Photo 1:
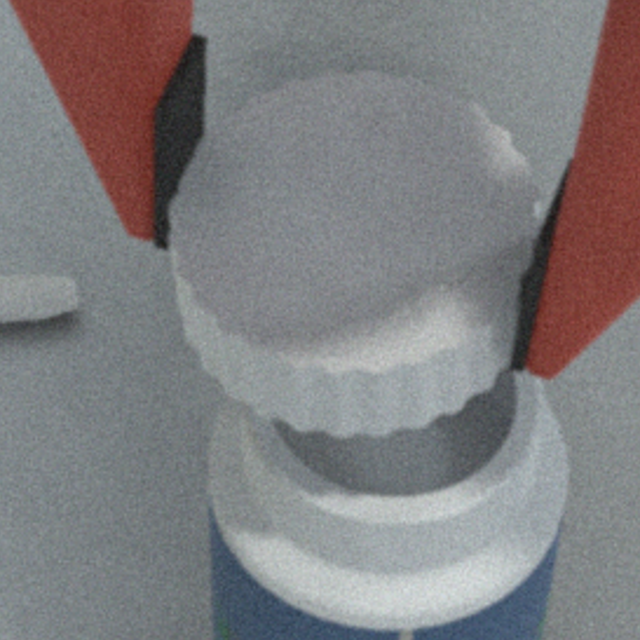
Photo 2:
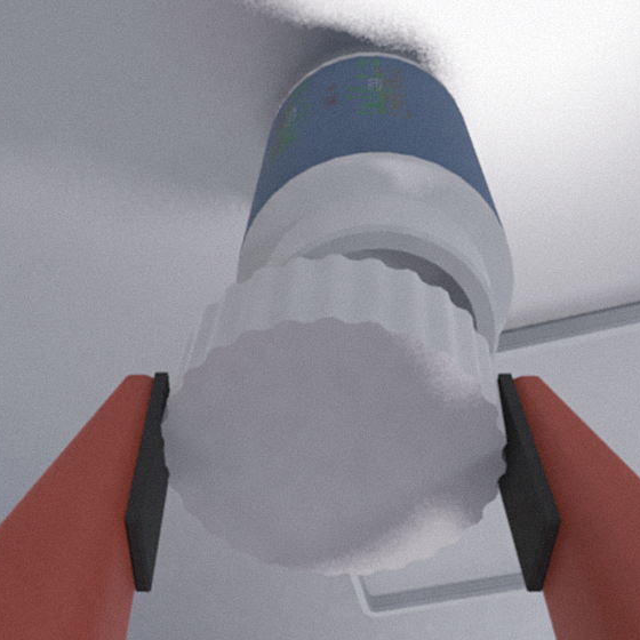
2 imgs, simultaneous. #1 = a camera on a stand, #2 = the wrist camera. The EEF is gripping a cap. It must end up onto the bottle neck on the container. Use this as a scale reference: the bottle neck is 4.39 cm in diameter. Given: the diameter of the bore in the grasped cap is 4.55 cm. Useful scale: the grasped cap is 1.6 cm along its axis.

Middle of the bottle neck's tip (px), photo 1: x=392, y=393
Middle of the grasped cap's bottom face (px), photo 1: x=356, y=284
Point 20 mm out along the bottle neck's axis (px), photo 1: x=398, y=309
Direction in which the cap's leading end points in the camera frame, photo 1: [0.06, 0.50, 0.87]
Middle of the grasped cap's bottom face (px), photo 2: x=335, y=394
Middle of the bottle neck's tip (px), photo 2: x=375, y=341
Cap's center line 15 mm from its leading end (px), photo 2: x=330, y=457
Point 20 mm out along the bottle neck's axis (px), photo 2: x=378, y=405
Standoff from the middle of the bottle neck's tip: 20 mm
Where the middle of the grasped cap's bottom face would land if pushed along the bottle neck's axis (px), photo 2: x=337, y=331
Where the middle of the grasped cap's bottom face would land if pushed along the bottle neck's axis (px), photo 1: x=352, y=369

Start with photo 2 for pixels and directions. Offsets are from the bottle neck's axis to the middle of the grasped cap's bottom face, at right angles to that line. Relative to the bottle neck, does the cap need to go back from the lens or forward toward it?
Back from the lens, 2 mm.

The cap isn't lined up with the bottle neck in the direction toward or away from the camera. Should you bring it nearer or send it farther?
Farther

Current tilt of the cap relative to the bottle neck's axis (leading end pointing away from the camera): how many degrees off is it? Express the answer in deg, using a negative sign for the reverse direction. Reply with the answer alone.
-4

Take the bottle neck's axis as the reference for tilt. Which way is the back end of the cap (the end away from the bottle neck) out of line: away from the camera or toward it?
Away from the camera

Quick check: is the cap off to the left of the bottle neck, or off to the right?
It's off to the left.

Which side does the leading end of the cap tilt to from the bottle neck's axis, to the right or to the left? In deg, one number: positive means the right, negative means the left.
2

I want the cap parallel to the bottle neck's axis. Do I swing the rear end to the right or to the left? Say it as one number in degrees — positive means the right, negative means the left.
2
